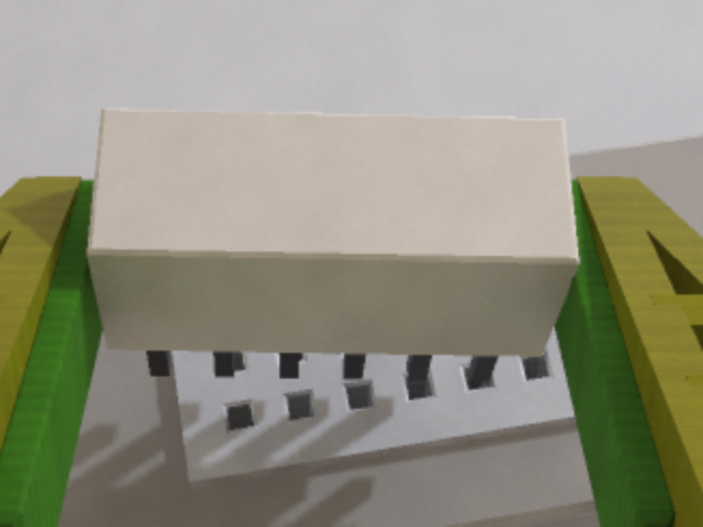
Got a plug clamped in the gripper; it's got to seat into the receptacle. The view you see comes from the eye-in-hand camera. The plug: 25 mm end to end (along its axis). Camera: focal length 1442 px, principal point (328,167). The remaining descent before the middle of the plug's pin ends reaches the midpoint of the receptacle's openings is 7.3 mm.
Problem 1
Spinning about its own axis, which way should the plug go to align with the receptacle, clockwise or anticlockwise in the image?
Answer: It should go anticlockwise.
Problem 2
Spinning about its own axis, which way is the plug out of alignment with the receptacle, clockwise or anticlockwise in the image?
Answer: It's out clockwise.
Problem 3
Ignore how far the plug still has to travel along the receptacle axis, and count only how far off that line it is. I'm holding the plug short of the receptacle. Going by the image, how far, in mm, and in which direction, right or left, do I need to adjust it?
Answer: 5 mm, right
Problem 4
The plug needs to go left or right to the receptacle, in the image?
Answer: Right
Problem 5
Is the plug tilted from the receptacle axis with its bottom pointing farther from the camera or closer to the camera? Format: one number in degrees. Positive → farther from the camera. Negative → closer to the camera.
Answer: -2
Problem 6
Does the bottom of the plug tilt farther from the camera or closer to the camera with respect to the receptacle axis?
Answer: closer
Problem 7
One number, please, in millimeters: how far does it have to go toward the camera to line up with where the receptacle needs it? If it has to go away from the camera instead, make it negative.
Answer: -1 mm
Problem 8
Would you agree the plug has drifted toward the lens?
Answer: Yes
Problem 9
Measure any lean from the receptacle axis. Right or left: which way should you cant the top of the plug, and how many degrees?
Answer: Left, 2 degrees
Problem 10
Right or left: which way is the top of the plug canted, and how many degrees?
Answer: Right, 2 degrees
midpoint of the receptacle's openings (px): (383,363)
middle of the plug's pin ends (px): (320,341)
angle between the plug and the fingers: 61 degrees
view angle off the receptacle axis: 22 degrees
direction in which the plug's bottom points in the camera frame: [-0.04, 0.52, 0.85]
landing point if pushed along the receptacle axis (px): (321,374)
